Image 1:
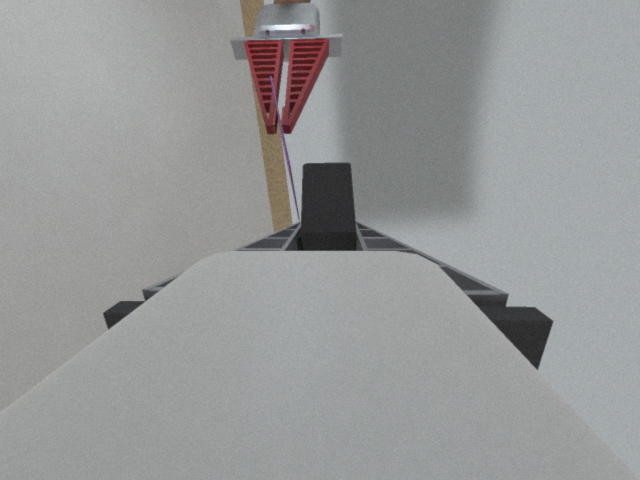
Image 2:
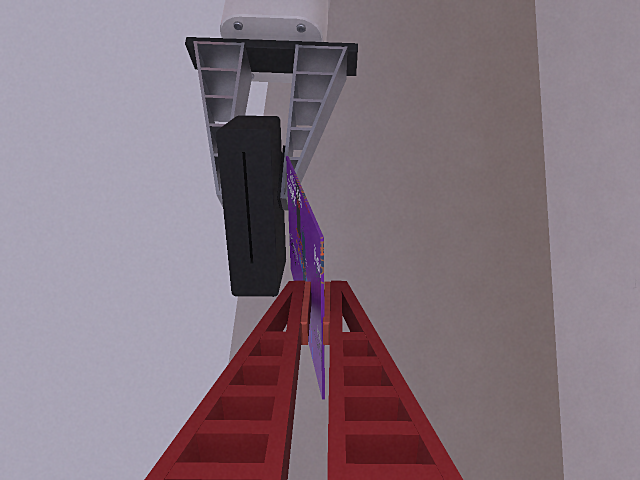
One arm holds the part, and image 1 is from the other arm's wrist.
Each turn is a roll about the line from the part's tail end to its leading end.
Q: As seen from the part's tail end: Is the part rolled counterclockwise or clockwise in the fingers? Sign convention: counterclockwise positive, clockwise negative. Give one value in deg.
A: 0
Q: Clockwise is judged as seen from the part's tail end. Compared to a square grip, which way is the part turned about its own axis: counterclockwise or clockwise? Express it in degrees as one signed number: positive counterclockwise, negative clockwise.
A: 0
